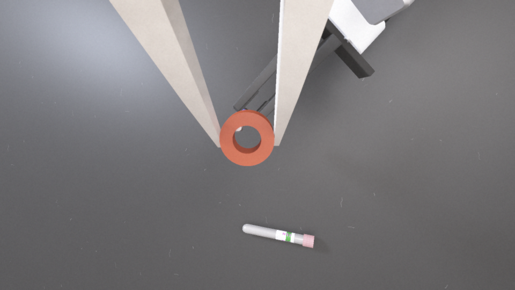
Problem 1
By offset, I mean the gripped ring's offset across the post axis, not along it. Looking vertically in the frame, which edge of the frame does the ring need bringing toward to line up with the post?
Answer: The top edge

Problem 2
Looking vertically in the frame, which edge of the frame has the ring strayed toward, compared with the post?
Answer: The bottom edge

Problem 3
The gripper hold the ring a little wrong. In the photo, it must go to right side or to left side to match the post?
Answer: Left side

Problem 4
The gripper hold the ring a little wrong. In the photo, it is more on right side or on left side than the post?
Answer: Right side
